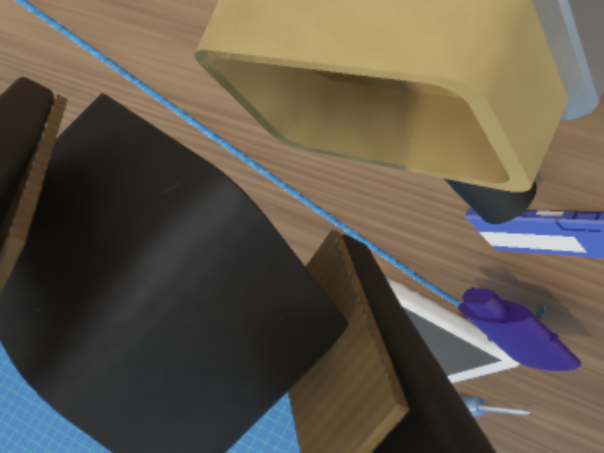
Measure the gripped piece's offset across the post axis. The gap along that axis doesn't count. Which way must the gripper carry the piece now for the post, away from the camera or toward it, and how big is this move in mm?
Toward the camera, 8.6 mm.

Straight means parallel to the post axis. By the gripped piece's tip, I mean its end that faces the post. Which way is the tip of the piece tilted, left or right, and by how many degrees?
Right, 21.2 degrees

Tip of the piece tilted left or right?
Right

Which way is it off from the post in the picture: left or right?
Left

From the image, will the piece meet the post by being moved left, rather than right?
No

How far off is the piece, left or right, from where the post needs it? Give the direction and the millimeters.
12.4 mm left

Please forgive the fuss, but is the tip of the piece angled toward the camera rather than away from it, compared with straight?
Yes

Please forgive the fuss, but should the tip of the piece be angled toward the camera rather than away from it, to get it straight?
No
